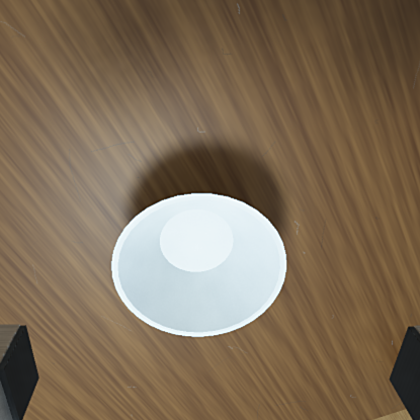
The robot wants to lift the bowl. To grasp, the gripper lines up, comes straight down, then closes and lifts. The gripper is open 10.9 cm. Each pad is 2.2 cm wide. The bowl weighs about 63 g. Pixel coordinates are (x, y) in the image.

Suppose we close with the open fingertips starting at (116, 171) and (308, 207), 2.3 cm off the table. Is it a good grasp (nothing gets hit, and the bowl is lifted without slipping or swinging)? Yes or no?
No
